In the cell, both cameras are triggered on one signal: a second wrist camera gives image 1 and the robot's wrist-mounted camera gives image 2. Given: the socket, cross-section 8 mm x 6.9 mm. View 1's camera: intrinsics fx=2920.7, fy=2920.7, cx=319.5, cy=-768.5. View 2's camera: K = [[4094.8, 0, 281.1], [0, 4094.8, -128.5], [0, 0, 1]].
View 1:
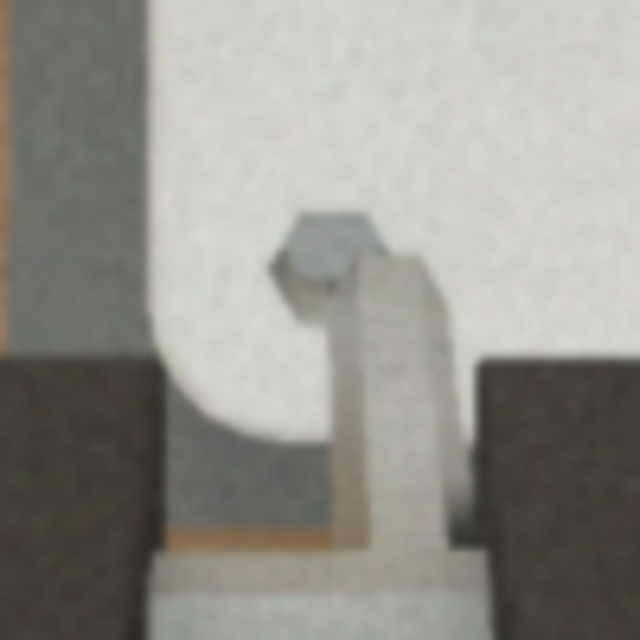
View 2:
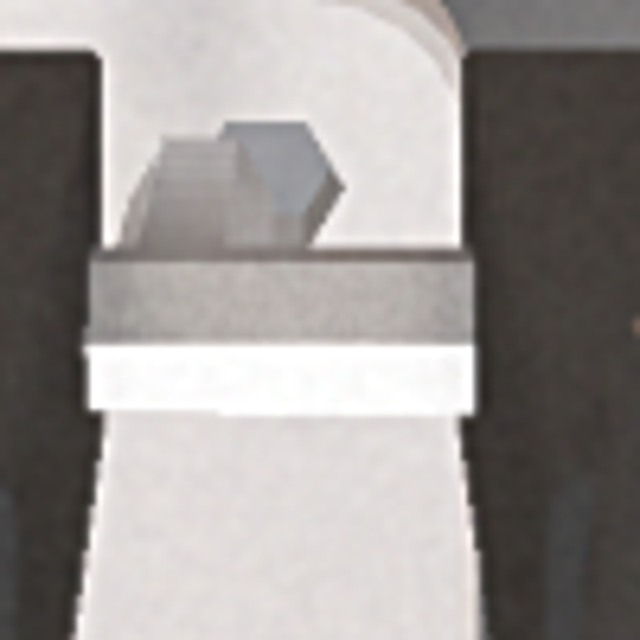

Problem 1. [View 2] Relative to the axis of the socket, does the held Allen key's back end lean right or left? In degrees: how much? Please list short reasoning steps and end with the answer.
Tip at (202, 196)
30 mm back along its center line: (181, 309)
If it were straight, that would be at (188, 371)
The difference has a component of 6.6 px left
At about 23.82 px/mm, that's 6.6 / 23.82 = 0.3 mm
Its back end leans asin(0.3 / 30) = 1° that way, so its tip points right
=> 1° left
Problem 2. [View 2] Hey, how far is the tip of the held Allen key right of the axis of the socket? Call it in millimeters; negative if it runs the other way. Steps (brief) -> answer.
Tip at (202, 196), socket at (266, 188)
Gap along the axis ≈ 3.6 mm
Pushed straight in, it lands at (203, 179)
Its miss has a component of 62.7 px left
Scale that way ≈ 19.95 px/mm
Offset = 62.7 / 19.95 = 3.1 mm
=> -3.1
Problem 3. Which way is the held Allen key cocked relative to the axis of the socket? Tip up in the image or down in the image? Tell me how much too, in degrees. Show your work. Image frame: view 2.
Tip at (202, 196)
30 mm back along its center line: (181, 309)
If it were straight, that would be at (188, 371)
The difference has a component of 61.5 px up in the image
At about 23.04 px/mm, that's 61.5 / 23.04 = 2.7 mm
Its back end leans asin(2.7 / 30) = 5° that way, so its tip points down in the image
=> 5° down
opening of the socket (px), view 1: (333, 269)
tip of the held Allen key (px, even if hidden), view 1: (387, 300)
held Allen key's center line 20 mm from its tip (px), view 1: (400, 477)
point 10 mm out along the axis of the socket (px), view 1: (333, 333)
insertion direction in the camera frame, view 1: [0.00, 0.00, 1.00]
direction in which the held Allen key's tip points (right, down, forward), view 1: [-0.01, -0.09, 1.00]
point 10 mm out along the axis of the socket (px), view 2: (265, 238)
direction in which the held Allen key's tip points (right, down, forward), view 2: [0.01, -0.08, 1.00]
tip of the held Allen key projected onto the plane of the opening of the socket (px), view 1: (386, 277)
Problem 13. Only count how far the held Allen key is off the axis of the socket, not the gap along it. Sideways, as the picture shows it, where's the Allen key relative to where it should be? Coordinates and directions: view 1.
Too far right
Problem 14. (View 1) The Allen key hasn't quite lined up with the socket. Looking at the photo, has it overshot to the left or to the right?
It has overshot to the right.
